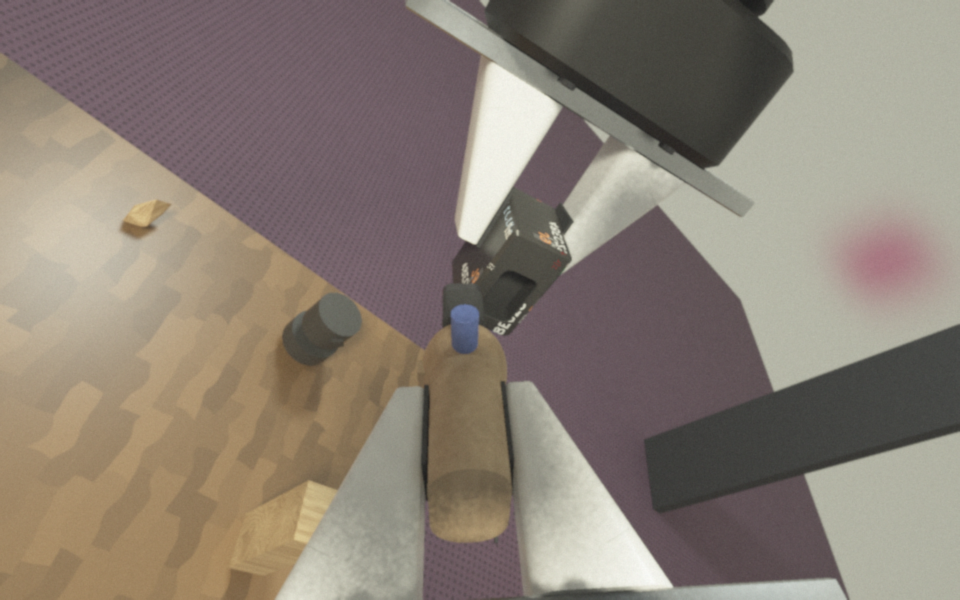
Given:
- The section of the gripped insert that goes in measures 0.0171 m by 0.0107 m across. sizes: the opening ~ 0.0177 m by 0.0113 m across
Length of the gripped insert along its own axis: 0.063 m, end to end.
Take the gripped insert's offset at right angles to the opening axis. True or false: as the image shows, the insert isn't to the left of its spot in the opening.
False
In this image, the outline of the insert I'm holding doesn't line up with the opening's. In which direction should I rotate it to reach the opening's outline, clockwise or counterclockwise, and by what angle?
Clockwise, 30°.
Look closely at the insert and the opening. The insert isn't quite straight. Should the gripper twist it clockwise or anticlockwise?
clockwise
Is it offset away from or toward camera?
Toward
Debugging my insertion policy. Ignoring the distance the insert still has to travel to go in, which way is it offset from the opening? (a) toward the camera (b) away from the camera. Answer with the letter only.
a
